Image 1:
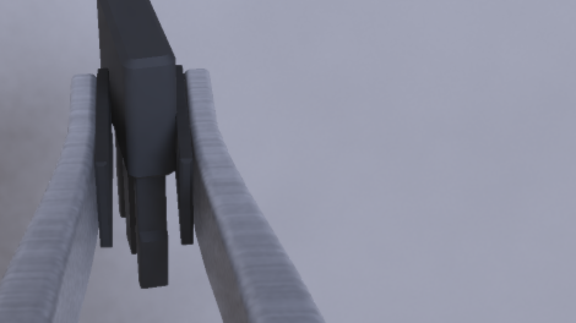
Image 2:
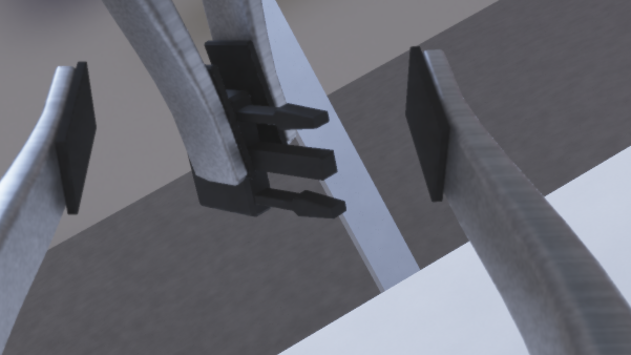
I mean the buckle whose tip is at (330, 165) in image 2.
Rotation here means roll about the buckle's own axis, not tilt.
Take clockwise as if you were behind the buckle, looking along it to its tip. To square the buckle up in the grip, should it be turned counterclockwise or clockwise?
clockwise
